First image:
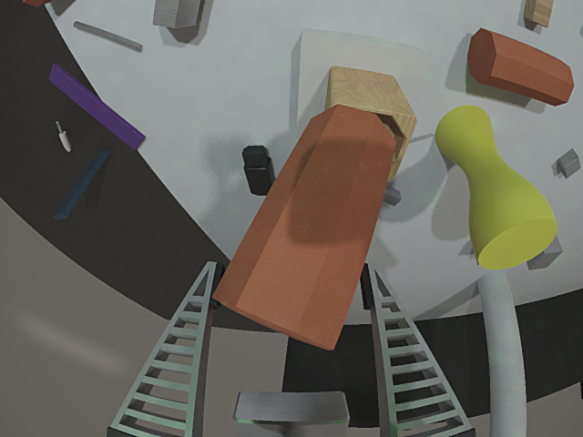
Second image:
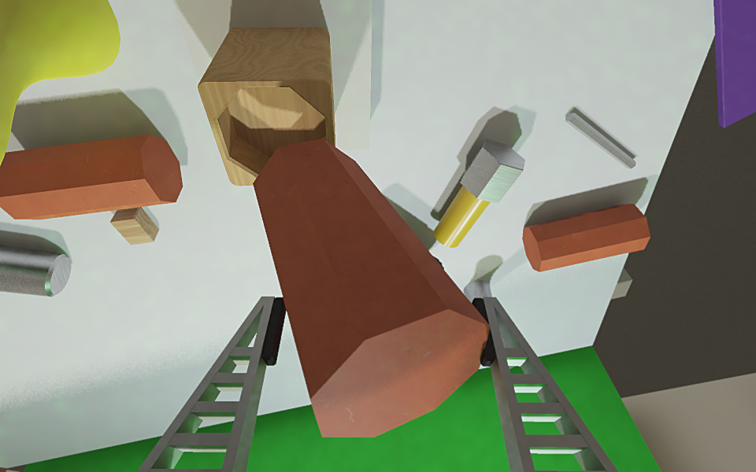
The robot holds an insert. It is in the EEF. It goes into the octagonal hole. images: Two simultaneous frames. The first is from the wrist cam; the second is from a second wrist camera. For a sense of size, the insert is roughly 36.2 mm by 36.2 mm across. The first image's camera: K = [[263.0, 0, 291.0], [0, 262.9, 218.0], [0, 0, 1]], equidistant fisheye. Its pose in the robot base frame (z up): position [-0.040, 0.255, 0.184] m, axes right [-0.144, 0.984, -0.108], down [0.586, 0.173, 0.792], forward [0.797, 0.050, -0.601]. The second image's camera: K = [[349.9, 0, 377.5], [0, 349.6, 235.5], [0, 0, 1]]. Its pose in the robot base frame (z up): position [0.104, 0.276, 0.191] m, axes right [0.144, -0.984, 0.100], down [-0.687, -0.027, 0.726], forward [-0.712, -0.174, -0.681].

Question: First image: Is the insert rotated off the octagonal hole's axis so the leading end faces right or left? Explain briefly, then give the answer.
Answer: Leading end at [351, 142]
50 mm back along its center line: [309, 243]
If it were straight, that would be at [358, 242]
The difference has a component of 50.4 px left
At about 3.18 px/mm, that's 50.4 / 3.18 = 15.8 mm
Its back end leans asin(15.8 / 50) = 18° that way, so its leading end points right
So: right
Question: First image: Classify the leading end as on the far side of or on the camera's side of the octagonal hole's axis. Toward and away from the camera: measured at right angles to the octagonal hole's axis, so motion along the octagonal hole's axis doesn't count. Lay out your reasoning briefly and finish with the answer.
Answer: The first image: leading end at [351, 142], octagonal hole at [367, 145]
The second image: leading end at [309, 190], octagonal hole at [275, 138]
Let g be the gap along the axis, d the offset away from the first image's camera, and s the offset to the right in the first image
s ≈ -7.3 mm
In the first image it looks -2.3 mm out along the axis: 0.6 g + 0.8 d + 0.04 s = -2.3
In the second image it looks 14.6 mm out along the axis: 0.53 g - 0.68 d + 0.51 s = 14.6
Solving: g = 16.0 mm, d = -14.5 mm
So: camera's side
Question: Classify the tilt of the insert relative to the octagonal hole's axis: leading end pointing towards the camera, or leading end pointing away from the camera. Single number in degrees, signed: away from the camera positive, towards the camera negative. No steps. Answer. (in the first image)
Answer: -3
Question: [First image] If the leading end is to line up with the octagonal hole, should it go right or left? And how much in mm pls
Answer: right, 7.3 mm
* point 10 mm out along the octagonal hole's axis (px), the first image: [369, 157]
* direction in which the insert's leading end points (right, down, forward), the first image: [0.39, -0.81, 0.44]
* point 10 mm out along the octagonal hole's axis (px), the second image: [272, 154]
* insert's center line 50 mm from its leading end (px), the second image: [356, 282]
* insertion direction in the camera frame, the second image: [-0.10, -0.73, 0.68]
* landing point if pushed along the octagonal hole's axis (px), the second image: [310, 164]
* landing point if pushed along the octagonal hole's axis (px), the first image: [348, 122]
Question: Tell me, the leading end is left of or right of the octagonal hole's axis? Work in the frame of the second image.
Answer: right
